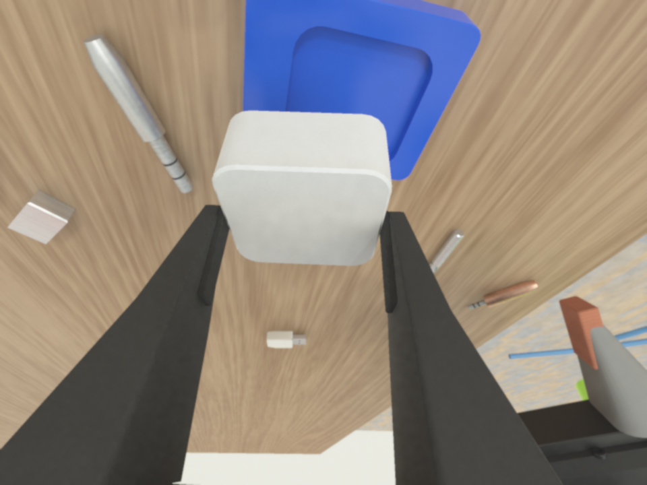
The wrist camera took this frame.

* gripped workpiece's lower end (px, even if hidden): (308, 171)
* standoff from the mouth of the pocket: 27.7 mm
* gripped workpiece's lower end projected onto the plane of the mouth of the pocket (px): (309, 123)
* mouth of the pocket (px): (351, 108)

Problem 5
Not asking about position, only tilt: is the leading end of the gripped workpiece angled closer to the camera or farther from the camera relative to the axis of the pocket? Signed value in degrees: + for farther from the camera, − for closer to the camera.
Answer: -6

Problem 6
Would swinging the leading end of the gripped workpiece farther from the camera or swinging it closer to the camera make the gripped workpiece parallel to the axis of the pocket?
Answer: farther

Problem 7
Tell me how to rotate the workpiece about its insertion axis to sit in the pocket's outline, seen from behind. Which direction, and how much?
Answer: Clockwise, 11 degrees

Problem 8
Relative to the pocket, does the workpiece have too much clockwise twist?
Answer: No.

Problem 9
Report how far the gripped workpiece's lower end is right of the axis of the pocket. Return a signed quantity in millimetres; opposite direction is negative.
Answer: -15.6

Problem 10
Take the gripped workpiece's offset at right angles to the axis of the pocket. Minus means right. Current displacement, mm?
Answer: 15.6 mm
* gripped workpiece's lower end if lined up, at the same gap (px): (358, 155)

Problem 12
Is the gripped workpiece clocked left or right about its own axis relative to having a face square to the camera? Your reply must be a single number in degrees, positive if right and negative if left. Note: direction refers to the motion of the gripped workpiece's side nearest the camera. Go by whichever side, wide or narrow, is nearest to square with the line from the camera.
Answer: -5

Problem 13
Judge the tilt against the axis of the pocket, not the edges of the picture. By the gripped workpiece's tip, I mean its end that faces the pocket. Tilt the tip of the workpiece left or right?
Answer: Left

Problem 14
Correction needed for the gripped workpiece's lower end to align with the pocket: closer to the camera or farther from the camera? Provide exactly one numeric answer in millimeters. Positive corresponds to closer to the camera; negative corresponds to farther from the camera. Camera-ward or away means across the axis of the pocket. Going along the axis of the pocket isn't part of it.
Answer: +4.7
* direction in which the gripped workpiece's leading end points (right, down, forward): [0.04, -0.83, 0.56]
